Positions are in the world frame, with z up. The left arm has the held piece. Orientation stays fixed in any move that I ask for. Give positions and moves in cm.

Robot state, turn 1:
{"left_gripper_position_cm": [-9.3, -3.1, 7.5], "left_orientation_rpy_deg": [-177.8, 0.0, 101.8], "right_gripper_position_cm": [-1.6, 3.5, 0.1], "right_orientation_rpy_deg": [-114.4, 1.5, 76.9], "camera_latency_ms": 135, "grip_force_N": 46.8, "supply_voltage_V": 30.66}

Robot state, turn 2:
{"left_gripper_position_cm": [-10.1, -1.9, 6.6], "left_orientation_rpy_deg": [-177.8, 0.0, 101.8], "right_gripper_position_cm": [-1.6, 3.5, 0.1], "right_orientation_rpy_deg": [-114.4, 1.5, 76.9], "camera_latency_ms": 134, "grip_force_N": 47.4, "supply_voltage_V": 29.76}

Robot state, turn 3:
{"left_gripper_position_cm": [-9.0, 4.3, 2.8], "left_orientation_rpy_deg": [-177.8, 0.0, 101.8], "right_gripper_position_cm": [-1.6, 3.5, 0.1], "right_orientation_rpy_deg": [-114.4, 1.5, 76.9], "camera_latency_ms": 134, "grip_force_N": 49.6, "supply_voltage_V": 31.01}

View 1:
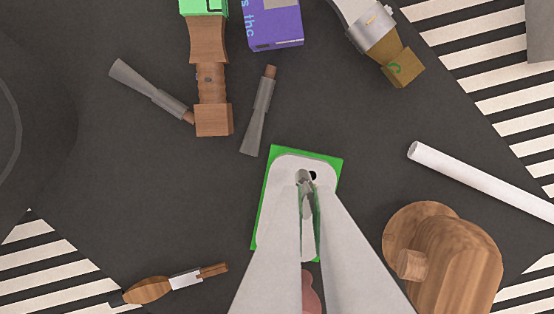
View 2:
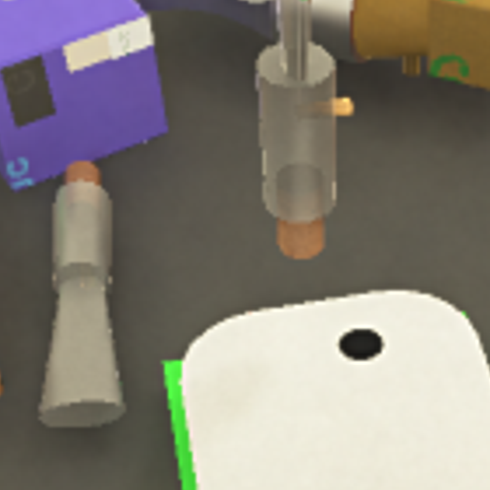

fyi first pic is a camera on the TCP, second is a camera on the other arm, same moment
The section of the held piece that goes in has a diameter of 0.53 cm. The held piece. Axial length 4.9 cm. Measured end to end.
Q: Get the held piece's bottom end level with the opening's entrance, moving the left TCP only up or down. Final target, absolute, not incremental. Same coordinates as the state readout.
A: [-9.0, 4.3, 1.3]

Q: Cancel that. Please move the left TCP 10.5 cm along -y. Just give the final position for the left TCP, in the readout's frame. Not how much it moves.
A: [-9.0, -6.2, 2.8]

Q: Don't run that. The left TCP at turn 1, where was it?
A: [-9.3, -3.1, 7.5]
